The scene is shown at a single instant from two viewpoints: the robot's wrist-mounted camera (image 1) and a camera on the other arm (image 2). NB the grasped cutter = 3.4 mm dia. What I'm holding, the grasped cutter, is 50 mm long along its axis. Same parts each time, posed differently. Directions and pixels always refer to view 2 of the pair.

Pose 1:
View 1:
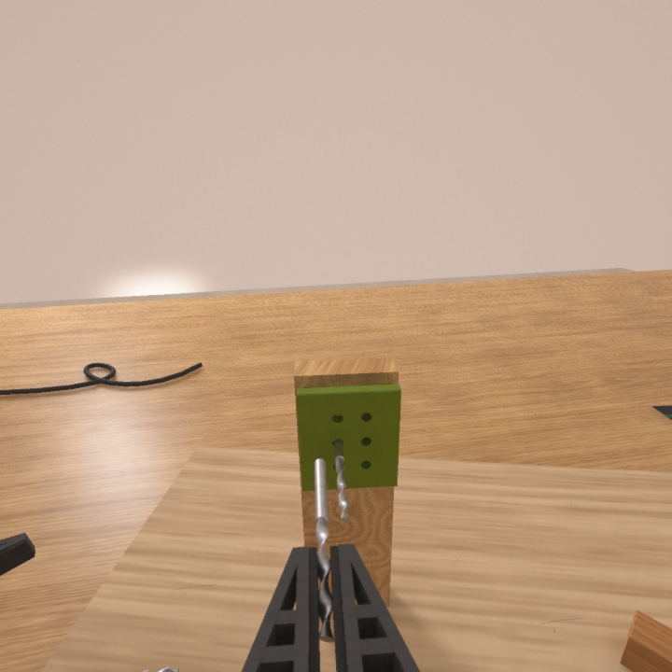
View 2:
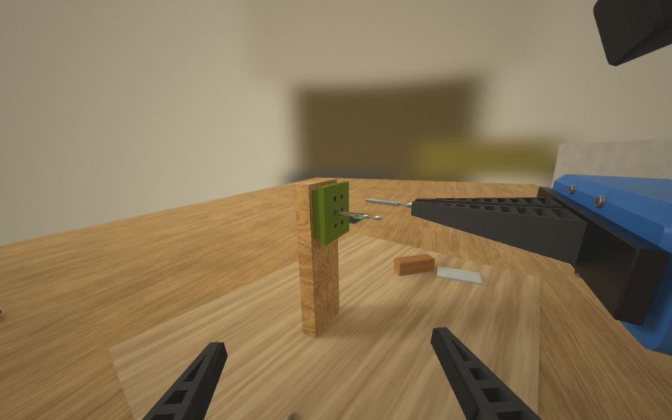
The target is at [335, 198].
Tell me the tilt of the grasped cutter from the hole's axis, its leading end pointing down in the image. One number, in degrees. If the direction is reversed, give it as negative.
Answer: -2
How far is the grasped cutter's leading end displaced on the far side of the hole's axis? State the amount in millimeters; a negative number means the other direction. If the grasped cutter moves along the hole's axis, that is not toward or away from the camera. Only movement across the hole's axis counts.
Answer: -7.5
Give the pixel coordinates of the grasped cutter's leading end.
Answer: [366, 199]

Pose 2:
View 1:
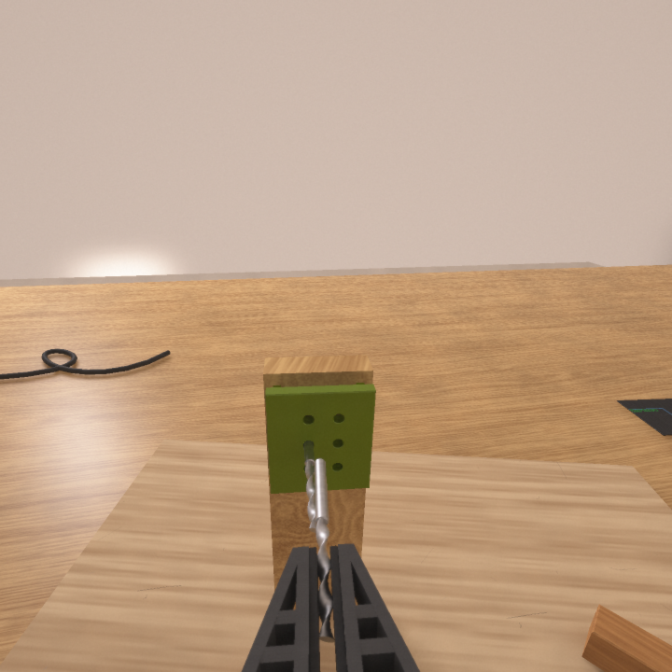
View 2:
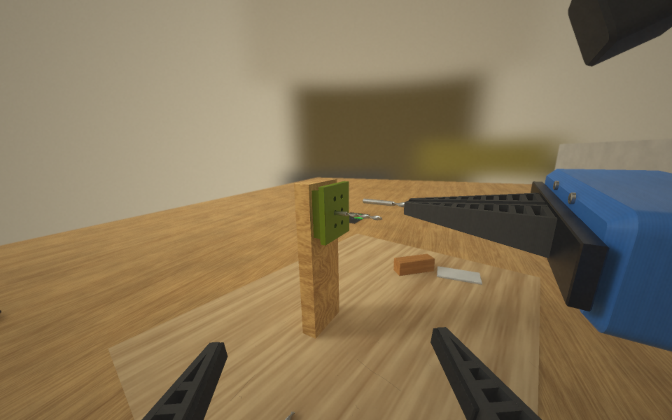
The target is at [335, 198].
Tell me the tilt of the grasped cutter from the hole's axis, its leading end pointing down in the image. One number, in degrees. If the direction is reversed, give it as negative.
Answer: 0
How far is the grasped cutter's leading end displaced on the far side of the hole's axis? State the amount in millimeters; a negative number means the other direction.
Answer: 2.4
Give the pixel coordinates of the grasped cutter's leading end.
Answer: [363, 200]
